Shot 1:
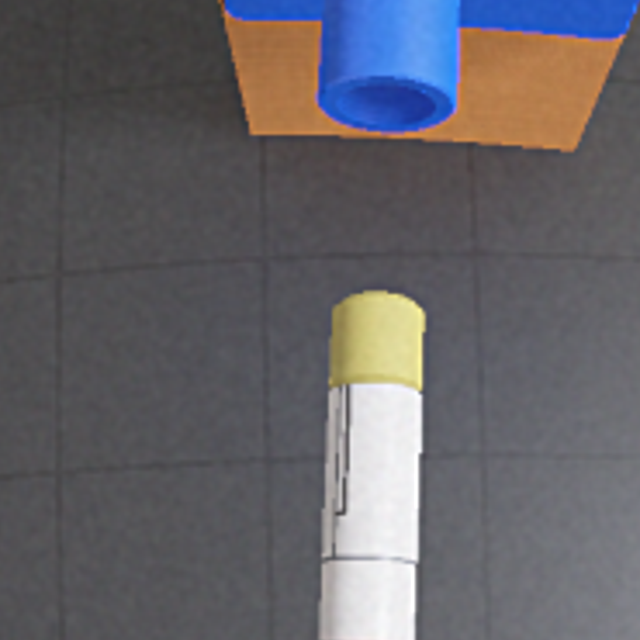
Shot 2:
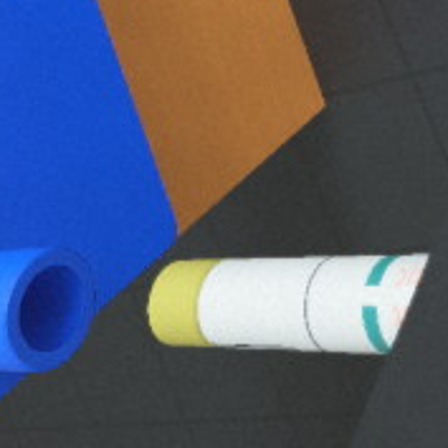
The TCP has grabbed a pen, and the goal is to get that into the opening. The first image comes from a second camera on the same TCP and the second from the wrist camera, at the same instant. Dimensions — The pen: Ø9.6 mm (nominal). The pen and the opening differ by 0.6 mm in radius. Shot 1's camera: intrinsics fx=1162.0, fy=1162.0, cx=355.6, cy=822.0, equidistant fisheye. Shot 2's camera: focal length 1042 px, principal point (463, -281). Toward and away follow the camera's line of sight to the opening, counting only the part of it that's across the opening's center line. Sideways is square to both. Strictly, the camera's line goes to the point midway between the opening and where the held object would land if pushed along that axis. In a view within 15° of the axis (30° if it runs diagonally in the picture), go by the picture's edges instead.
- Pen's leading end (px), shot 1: (378, 304)
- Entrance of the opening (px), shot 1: (386, 105)
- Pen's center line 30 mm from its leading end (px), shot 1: (368, 580)
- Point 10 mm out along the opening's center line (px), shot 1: (383, 184)
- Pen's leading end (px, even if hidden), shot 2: (173, 301)
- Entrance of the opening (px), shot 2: (52, 307)
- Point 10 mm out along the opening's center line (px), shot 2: (99, 306)
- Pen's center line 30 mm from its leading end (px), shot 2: (345, 303)
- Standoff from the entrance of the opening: 24.0 mm
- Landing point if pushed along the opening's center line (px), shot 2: (54, 305)
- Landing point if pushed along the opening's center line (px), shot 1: (386, 107)

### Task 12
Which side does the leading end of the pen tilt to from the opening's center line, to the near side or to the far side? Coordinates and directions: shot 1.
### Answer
Far side

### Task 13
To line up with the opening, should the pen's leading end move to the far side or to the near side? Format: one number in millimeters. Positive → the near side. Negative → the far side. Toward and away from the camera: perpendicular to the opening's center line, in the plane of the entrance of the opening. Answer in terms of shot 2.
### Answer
0.3
